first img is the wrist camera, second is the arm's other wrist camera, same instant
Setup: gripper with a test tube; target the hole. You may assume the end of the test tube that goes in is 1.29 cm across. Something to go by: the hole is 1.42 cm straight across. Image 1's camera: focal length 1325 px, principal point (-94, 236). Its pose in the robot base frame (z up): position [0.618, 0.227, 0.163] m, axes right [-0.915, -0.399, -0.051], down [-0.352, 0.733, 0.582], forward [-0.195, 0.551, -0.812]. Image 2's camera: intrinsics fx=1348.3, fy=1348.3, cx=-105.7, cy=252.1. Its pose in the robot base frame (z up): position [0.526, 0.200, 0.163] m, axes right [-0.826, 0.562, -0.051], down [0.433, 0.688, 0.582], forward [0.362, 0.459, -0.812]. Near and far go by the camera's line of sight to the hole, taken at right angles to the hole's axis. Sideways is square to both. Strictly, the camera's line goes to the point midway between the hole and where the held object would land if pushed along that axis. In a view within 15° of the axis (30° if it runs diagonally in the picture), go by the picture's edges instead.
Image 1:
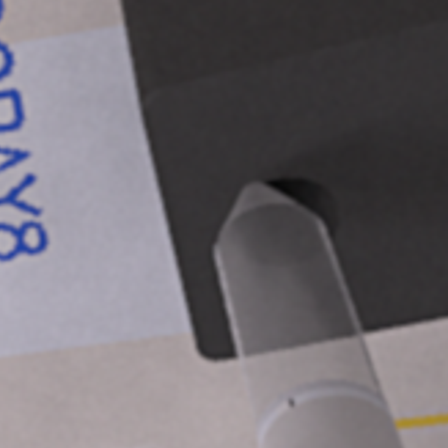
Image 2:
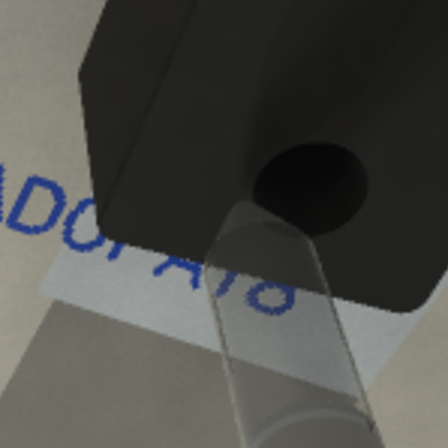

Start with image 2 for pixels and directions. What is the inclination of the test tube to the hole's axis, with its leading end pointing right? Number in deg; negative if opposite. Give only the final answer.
0
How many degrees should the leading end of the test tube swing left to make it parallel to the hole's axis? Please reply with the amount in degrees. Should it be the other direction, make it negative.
0
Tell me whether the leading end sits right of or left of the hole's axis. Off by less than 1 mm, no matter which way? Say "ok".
Left
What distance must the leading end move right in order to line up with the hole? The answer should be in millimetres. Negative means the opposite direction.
8
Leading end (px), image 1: (255, 193)
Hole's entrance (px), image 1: (284, 222)
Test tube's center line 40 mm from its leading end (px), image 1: (320, 414)
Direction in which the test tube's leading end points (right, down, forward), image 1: [0.05, -0.58, 0.81]
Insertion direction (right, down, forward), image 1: [0.05, -0.58, 0.81]
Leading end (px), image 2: (244, 211)
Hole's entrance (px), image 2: (310, 191)
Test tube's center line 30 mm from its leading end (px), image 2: (289, 370)
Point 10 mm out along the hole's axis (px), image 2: (326, 237)
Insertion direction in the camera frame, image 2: [0.05, -0.58, 0.81]
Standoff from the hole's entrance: 4 mm
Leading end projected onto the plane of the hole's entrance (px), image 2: (239, 195)
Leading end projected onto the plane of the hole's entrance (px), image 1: (250, 177)
